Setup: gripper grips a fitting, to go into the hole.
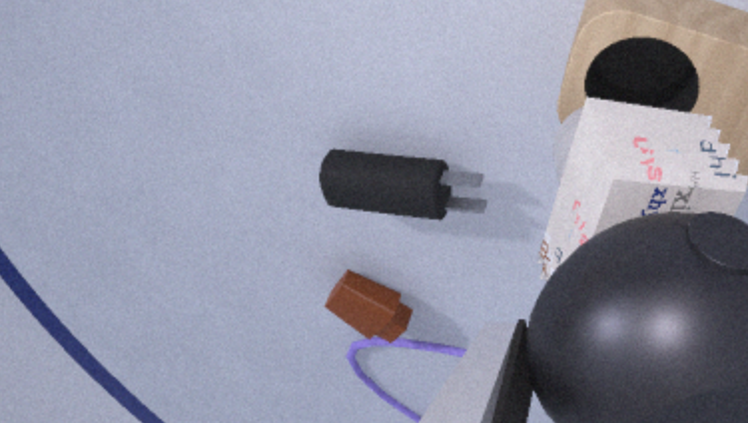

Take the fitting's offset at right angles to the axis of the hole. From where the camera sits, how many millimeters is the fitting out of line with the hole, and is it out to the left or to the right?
10.0 mm, to the left

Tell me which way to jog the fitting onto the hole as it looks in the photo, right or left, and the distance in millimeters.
Right, 10.0 millimeters

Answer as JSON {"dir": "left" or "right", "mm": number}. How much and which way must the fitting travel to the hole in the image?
{"dir": "right", "mm": 10.0}

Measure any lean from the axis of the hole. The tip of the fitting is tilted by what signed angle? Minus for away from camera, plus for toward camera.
-2°

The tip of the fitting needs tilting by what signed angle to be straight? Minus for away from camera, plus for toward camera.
+2°

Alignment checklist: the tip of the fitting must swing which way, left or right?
right

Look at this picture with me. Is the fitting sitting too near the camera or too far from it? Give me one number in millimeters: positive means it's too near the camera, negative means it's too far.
-17.0 mm

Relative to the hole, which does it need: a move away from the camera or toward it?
toward

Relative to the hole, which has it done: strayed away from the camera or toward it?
away
